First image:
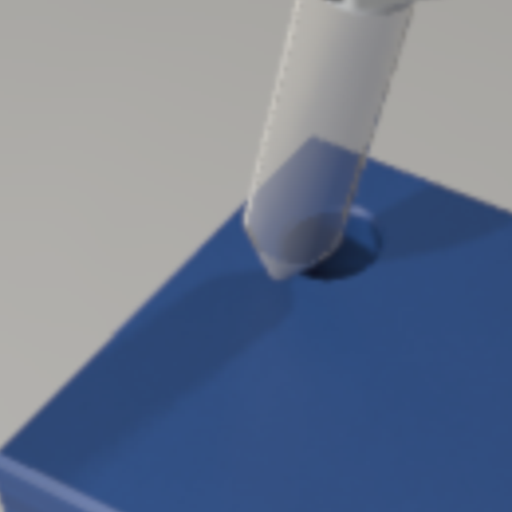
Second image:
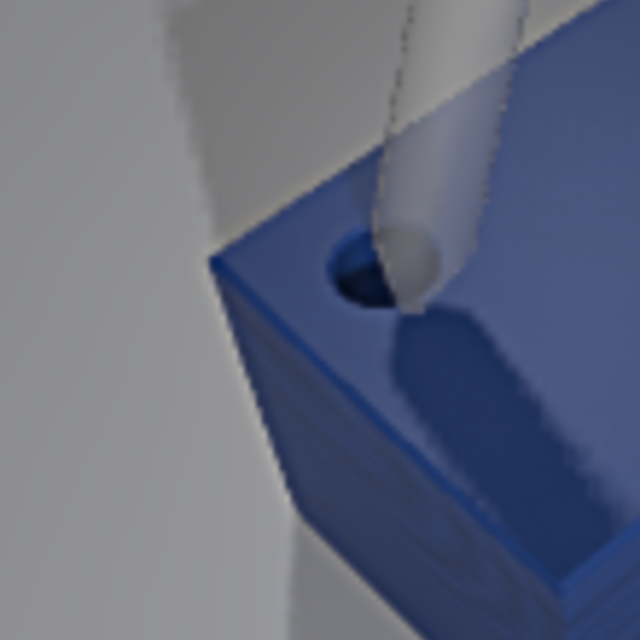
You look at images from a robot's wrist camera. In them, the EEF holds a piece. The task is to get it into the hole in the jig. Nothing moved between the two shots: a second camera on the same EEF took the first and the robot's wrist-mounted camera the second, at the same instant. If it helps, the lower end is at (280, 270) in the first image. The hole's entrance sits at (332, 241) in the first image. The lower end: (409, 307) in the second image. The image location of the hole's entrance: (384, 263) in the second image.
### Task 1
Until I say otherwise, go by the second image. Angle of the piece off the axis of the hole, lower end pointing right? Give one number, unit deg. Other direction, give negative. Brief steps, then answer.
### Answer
Lower end at (409, 307)
20 mm back along its center line: (446, 114)
If it were straight, that would be at (374, 143)
The difference has a component of 77.8 px right
At about 12.88 px/mm, that's 77.8 / 12.88 = 6.0 mm
Its upper end leans asin(6.0 / 20) = 17° that way, so its lower end points left
Answer: -17
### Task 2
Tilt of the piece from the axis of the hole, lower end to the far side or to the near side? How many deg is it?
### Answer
Near side, 8°
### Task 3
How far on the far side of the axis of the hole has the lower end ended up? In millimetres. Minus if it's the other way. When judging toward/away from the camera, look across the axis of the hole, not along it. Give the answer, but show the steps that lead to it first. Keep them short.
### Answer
The second image: lower end at (409, 307), hole at (384, 263)
The first image: lower end at (280, 270), hole at (332, 241)
Let g be the gap along the axis, d the offset away from the second image's camera, and s the offset to the right in the second image
s ≈ 1.3 mm
In the second image it looks -4.1 mm out along the axis: 0.66 g + 0.75 d = -4.1
In the first image it looks -4.9 mm across the axis (right is positive): 0.92 d + 0.38 s = -4.9
Solving: g = 0.5 mm, d = -5.9 mm
Answer: -5.9
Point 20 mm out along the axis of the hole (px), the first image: (312, 75)
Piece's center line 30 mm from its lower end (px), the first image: (337, 67)
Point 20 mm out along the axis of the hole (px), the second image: (348, 99)
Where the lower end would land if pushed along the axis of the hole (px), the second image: (410, 310)
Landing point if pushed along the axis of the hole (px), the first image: (281, 274)
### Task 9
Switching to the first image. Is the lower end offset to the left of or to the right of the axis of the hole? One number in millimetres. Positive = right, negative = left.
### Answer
-5.0
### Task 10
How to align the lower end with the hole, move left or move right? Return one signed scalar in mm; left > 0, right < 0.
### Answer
-5.0
